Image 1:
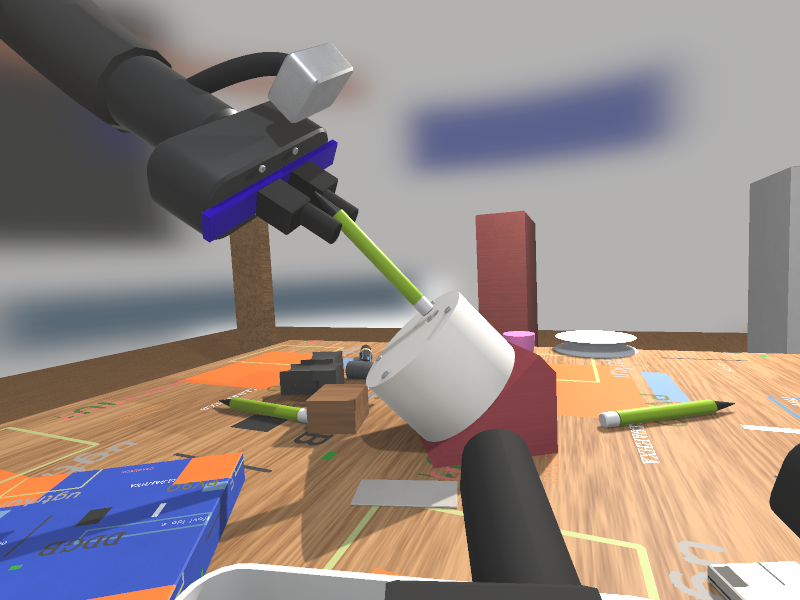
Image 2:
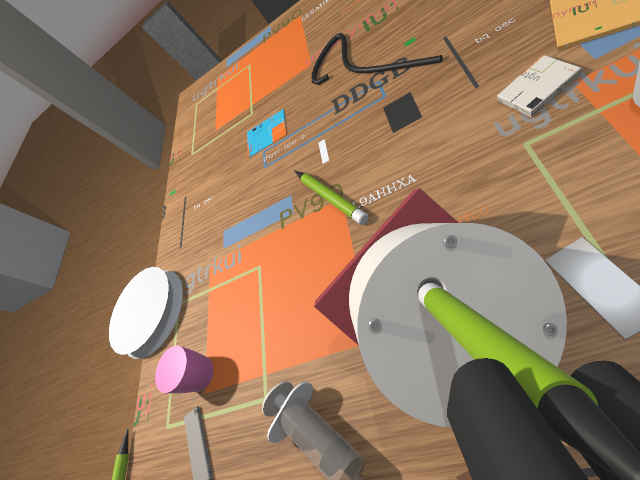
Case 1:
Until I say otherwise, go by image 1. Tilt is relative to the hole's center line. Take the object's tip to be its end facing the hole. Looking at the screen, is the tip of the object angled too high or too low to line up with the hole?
Too low
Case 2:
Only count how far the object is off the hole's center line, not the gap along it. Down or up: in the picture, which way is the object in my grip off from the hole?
up
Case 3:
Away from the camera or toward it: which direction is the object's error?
Away from the camera.
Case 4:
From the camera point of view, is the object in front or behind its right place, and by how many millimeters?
Behind, 1.7 mm
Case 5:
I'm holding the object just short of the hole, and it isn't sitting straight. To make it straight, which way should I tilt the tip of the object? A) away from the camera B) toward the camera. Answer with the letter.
A
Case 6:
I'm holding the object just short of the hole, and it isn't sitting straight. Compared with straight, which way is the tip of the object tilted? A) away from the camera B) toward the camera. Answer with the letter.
B
